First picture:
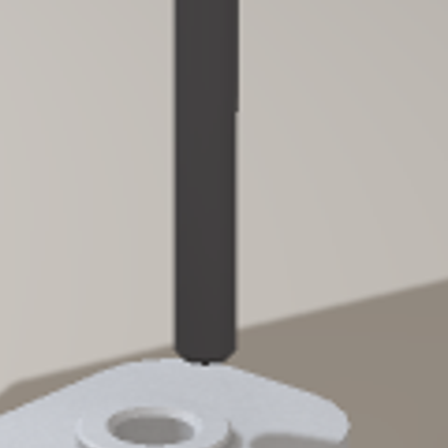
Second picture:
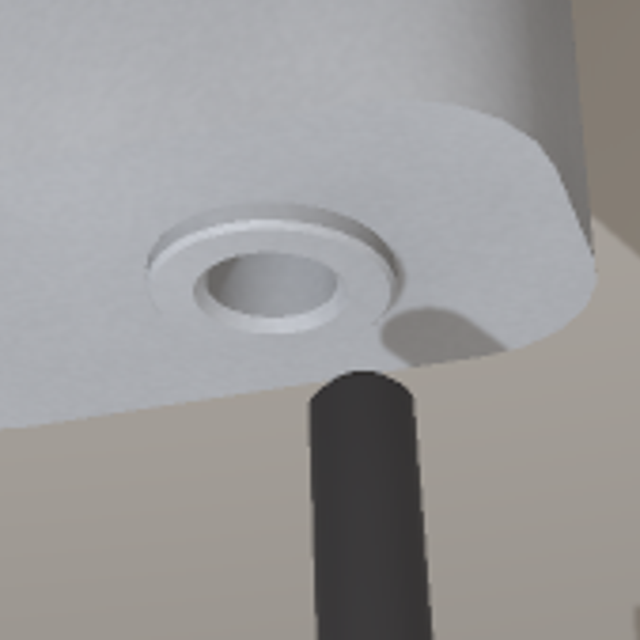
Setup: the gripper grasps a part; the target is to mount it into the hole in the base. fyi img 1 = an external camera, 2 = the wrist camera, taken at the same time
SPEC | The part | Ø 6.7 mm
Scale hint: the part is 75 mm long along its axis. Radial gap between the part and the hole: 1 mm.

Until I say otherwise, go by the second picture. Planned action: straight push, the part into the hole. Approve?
No. Swing the part's rear end 3 deg left and 5 deg to the far side, pivoting on its tip. Move the part 6 mm left. Then slide it straight in.

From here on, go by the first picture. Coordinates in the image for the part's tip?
[205, 358]

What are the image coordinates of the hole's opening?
[154, 425]

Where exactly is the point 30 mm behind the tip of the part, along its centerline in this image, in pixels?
[205, 76]

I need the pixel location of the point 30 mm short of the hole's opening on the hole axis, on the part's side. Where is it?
[154, 152]

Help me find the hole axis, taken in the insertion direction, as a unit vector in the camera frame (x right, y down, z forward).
[0.01, 0.96, 0.28]

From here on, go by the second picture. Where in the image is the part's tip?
[360, 391]

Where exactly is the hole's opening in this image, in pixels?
[271, 294]

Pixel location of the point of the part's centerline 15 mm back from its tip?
[373, 624]

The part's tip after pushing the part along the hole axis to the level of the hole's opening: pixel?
[360, 299]

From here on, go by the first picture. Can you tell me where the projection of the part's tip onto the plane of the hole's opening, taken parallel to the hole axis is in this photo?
[204, 415]
